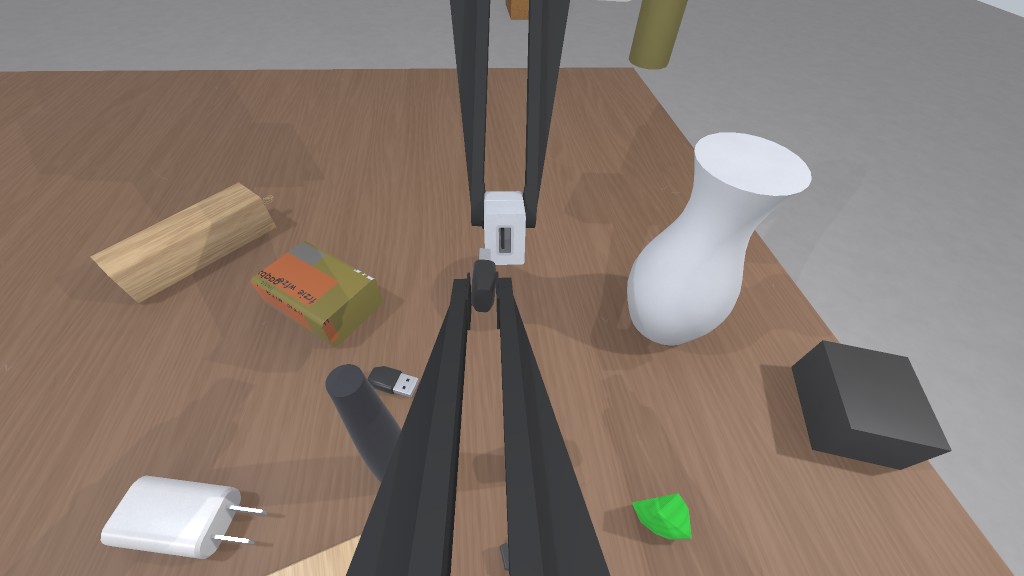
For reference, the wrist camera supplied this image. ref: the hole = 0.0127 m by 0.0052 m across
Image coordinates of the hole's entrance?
(504,240)

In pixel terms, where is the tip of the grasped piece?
(483,260)

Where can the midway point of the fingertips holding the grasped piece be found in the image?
(483,287)

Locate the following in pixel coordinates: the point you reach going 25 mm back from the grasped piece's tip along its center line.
(483,293)

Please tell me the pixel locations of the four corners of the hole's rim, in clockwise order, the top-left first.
(498,227), (511,227), (510,253), (499,253)

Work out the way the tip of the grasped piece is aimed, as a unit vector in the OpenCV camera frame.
[-0.05, -0.54, 0.84]

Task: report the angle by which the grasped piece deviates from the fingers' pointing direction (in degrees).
0°

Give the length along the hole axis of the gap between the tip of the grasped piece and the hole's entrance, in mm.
6.9 mm

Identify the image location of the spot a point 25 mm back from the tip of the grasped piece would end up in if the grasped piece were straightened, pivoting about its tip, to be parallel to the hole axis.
(483,297)

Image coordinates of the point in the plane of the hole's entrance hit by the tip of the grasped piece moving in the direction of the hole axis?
(484,252)

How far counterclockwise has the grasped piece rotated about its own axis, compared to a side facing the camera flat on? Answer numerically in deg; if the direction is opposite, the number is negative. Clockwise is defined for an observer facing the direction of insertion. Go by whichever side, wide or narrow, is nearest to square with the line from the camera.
-4

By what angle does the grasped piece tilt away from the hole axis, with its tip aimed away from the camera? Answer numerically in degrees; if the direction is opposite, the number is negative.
4

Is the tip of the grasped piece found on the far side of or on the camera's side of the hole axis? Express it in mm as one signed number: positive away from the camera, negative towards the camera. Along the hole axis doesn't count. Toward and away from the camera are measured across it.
5.7

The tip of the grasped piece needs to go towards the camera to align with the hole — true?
Yes

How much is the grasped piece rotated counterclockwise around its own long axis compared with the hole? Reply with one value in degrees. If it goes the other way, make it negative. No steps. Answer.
-7

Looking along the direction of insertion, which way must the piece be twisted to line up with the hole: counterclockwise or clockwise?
counterclockwise

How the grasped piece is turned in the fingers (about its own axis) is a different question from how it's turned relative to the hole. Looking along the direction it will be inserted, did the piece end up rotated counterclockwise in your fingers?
No

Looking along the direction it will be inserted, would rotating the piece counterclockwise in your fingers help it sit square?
Yes
